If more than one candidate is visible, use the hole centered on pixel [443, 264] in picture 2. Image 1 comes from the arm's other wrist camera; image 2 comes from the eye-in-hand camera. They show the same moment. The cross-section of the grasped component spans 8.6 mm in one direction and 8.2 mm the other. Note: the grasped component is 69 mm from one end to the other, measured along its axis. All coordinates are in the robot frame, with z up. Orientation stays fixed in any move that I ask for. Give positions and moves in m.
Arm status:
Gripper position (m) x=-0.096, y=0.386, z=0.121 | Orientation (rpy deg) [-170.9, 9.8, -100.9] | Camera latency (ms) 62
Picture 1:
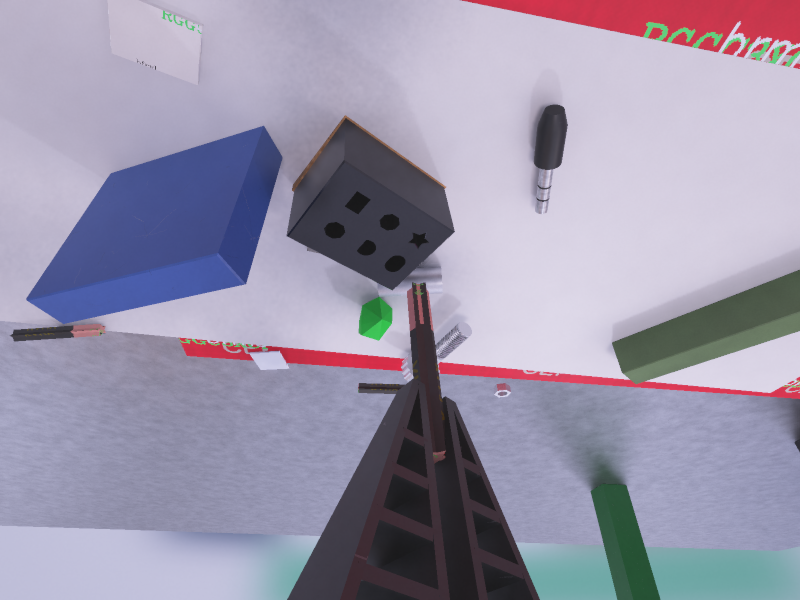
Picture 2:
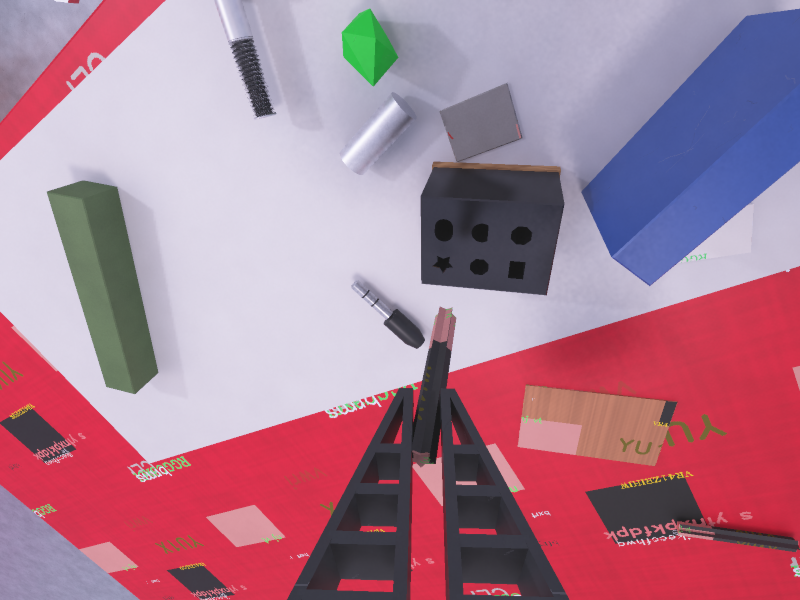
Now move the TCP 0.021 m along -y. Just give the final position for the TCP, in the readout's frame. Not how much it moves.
x=-0.096, y=0.365, z=0.121
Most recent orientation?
[-170.9, 9.8, -100.9]
